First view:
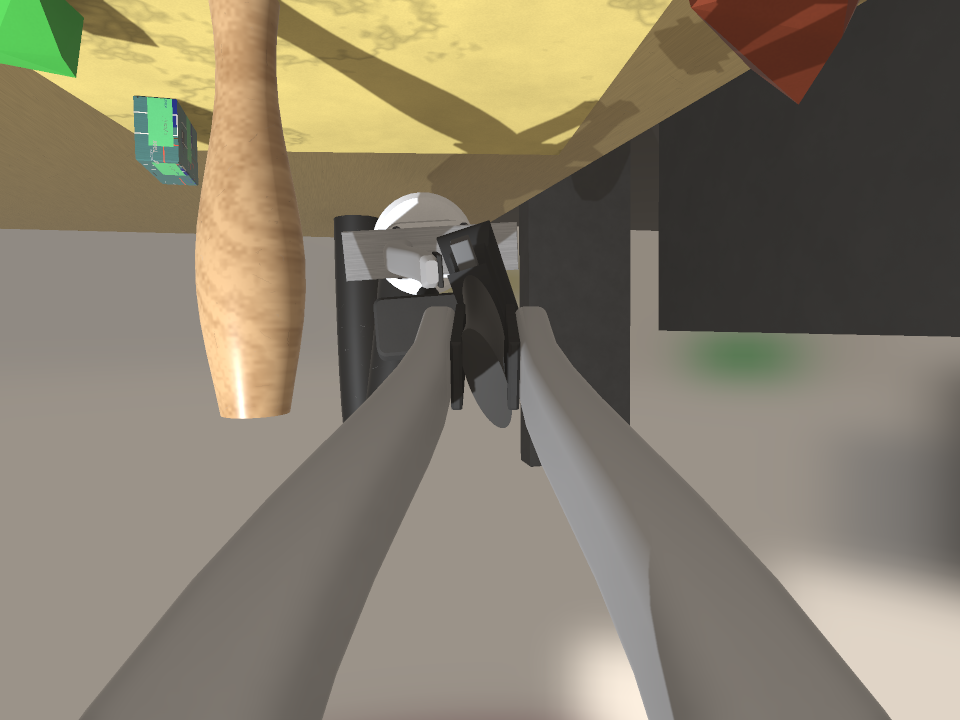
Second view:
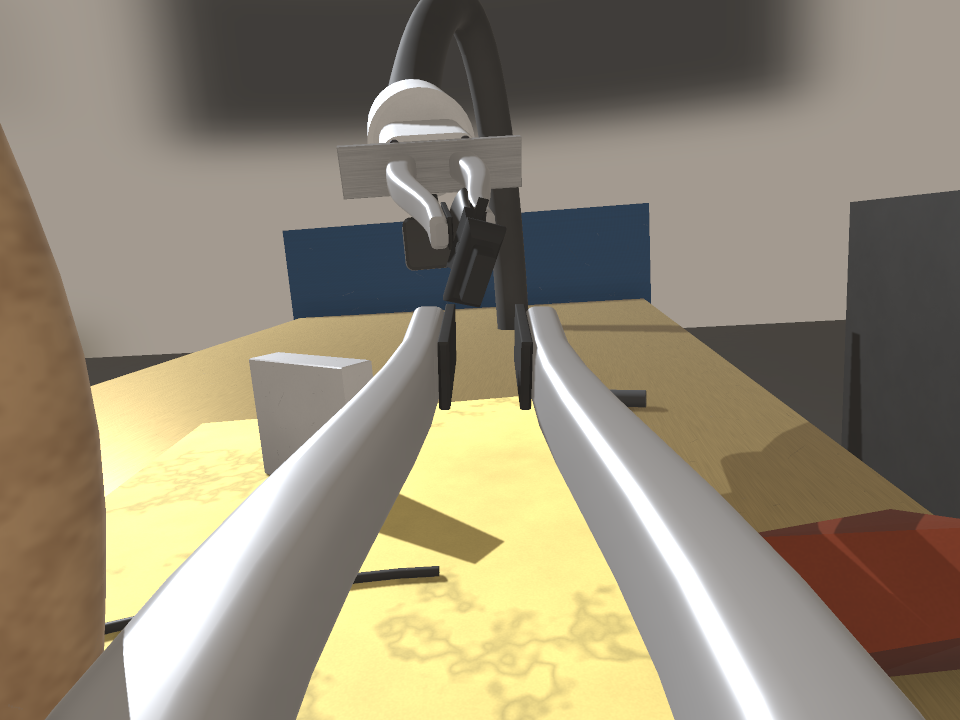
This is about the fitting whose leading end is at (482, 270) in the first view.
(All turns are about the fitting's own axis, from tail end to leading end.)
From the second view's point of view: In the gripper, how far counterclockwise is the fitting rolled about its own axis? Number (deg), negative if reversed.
-18

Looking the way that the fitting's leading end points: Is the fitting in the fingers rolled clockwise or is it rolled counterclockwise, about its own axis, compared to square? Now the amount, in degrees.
18° counterclockwise

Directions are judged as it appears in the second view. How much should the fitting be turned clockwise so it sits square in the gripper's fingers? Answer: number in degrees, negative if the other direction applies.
-18

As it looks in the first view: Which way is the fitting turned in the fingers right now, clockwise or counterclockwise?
counterclockwise
